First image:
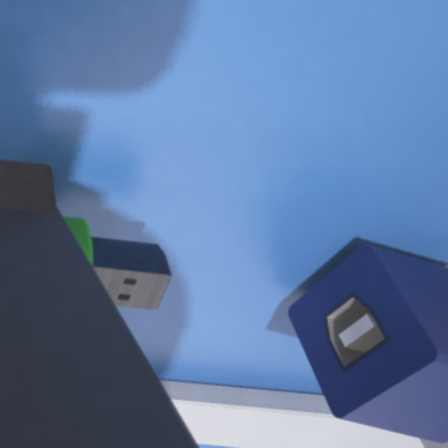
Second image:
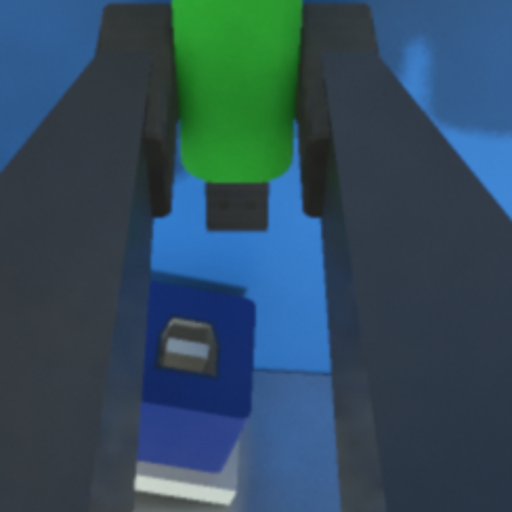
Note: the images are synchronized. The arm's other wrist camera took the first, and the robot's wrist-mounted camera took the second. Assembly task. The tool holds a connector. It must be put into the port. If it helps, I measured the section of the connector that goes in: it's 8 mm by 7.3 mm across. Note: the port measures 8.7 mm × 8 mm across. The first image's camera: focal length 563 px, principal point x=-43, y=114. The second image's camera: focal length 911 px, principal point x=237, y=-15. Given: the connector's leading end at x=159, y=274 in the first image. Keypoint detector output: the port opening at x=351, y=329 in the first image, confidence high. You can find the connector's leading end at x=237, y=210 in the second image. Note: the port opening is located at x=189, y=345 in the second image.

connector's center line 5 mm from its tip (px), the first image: x=127, y=270
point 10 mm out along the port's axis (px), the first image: x=296, y=314
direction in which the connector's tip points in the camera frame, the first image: [0.99, 0.11, -0.02]
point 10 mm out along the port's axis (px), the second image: x=201, y=310
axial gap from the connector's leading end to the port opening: 34 mm
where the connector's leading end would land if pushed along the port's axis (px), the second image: x=189, y=340
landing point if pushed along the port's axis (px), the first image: x=349, y=325
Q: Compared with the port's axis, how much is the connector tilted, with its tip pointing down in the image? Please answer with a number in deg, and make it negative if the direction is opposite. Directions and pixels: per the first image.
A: -8
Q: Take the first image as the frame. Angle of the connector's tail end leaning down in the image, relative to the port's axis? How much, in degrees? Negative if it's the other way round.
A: 8
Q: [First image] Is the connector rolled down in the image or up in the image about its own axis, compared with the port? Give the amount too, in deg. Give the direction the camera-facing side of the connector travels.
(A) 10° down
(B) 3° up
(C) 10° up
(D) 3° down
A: B
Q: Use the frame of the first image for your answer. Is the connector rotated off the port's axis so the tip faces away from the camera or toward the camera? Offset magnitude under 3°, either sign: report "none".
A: toward
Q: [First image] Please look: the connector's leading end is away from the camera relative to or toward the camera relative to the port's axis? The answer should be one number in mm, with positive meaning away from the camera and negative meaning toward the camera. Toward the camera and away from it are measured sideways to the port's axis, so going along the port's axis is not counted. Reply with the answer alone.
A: 1
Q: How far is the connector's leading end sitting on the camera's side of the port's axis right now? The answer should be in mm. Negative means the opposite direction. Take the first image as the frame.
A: -1
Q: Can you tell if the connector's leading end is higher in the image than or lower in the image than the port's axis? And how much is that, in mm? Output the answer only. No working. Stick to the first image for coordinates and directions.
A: higher, 1 mm
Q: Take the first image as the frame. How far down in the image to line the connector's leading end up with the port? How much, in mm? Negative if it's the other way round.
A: 1
